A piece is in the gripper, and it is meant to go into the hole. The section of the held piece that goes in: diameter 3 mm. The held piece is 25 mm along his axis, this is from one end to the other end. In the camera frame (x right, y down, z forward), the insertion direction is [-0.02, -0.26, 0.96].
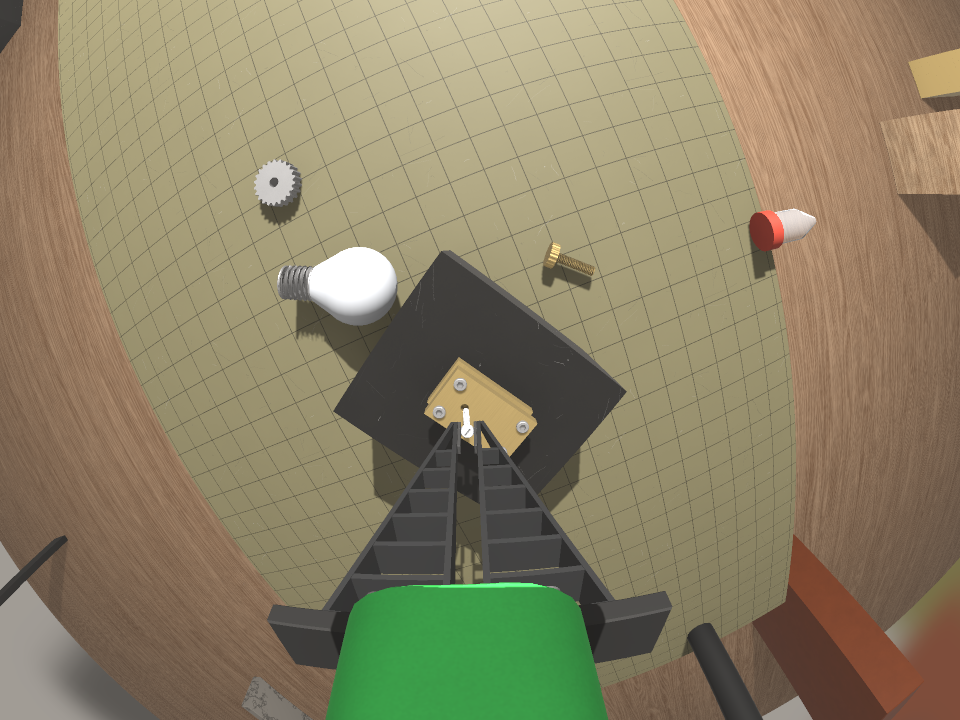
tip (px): [465, 410]
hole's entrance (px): [464, 408]
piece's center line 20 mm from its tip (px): [467, 428]
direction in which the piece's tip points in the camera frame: [-0.06, -0.28, 0.96]
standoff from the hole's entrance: 2.7 mm
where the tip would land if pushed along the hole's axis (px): [465, 408]
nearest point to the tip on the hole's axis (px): [464, 410]
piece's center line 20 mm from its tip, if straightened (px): [465, 427]

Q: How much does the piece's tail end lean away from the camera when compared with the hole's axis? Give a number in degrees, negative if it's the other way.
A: +1

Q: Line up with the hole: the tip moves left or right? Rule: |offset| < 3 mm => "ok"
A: ok

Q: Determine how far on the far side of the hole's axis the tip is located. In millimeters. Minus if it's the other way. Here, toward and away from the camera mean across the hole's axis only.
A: +0.1

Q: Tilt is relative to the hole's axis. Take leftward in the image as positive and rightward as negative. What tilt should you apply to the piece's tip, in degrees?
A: -2°
